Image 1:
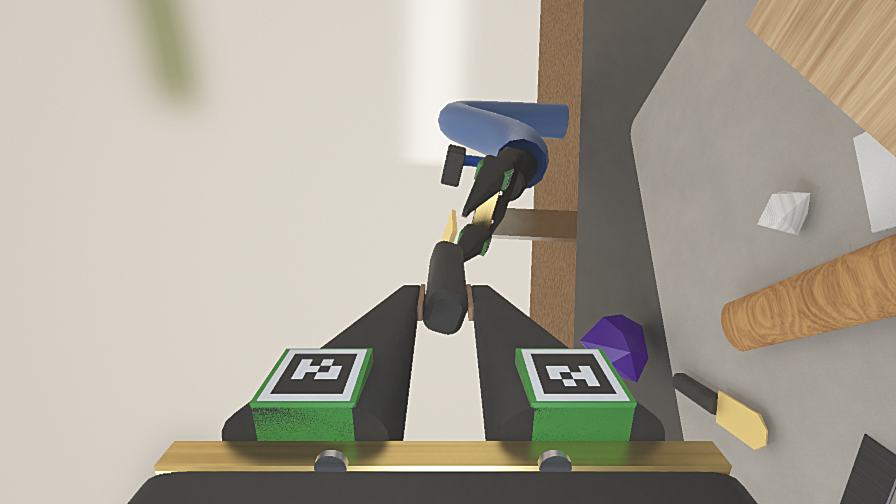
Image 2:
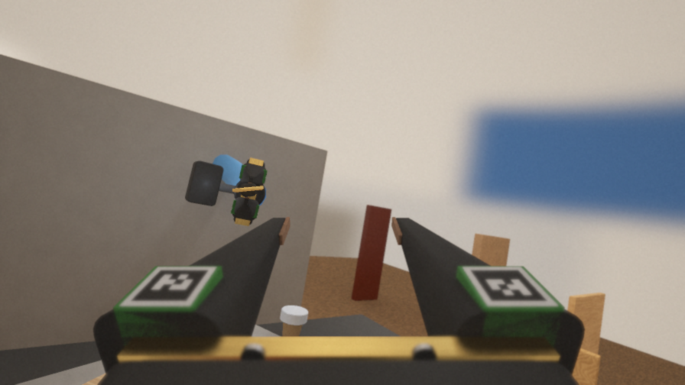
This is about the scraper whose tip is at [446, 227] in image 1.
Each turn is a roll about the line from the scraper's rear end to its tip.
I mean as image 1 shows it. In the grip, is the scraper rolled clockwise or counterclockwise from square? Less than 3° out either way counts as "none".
Clockwise
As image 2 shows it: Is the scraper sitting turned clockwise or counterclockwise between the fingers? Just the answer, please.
Counterclockwise
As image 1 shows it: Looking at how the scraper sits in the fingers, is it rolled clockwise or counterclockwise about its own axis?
Clockwise
